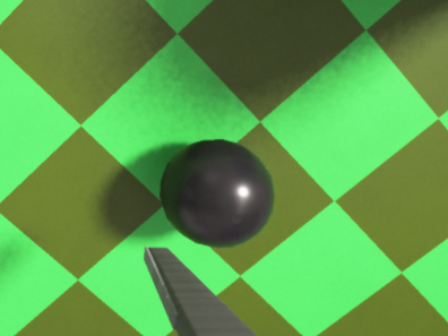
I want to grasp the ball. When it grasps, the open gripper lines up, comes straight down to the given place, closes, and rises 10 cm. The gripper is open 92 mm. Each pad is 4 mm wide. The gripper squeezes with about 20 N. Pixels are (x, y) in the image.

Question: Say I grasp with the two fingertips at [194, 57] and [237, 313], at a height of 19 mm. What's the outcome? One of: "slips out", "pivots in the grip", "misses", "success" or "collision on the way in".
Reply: success
